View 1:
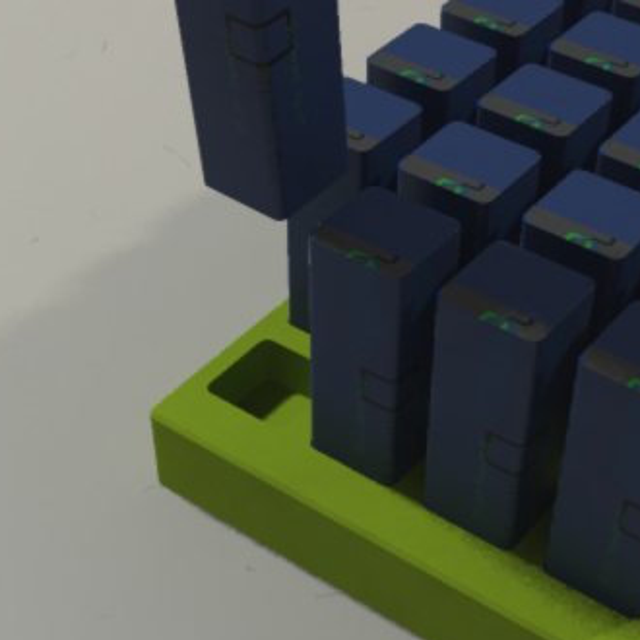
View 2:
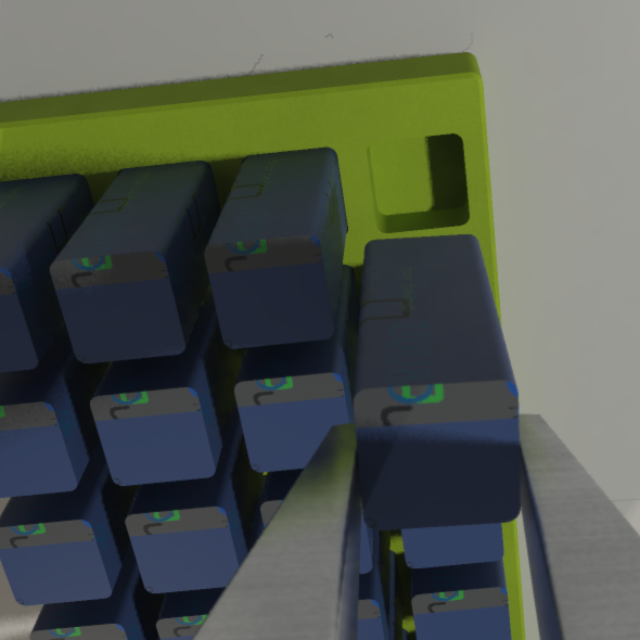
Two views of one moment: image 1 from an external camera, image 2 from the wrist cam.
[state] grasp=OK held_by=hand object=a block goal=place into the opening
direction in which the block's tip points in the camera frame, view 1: [0.06, 0.66, 0.75]
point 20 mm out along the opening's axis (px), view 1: (270, 316)
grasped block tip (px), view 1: (276, 175)
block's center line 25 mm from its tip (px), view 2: (428, 337)
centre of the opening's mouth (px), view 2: (419, 184)
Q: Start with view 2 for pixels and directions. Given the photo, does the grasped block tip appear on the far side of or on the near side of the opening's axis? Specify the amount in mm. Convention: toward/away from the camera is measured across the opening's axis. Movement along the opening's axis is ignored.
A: far side, 3.8 mm
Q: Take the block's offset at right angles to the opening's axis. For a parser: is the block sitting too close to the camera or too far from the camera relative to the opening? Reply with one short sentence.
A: It is too far from the camera.
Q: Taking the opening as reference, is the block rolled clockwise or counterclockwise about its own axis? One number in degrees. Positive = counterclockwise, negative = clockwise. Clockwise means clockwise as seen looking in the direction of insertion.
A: -3
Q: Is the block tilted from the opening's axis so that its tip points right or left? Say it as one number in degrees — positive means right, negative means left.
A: -1
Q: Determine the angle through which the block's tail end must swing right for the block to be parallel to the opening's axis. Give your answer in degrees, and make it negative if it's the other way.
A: -1
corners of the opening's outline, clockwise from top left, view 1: (202, 388), (265, 336), (342, 375), (280, 431)
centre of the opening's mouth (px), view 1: (273, 382)
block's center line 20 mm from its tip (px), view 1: (267, 93)
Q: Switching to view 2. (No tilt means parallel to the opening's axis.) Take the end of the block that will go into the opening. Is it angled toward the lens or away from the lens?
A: Away from the lens
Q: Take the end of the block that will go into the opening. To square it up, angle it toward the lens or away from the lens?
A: Toward the lens
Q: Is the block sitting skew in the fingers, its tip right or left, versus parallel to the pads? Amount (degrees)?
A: left, 1 degree
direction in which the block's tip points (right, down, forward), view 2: [-0.04, -0.42, 0.91]
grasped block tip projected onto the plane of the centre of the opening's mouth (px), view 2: (420, 199)
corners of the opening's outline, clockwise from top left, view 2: (365, 142), (462, 132), (470, 224), (377, 234)
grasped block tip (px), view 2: (424, 291)
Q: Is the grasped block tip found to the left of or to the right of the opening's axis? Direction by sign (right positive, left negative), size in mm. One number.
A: 0.1
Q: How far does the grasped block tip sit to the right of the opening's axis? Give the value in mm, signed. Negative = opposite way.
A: 0.1
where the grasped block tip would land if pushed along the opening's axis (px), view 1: (283, 373)
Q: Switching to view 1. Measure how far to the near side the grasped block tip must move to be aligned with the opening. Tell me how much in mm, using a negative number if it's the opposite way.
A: 2.8
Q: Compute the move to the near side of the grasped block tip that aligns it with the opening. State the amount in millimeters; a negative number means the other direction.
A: 2.8
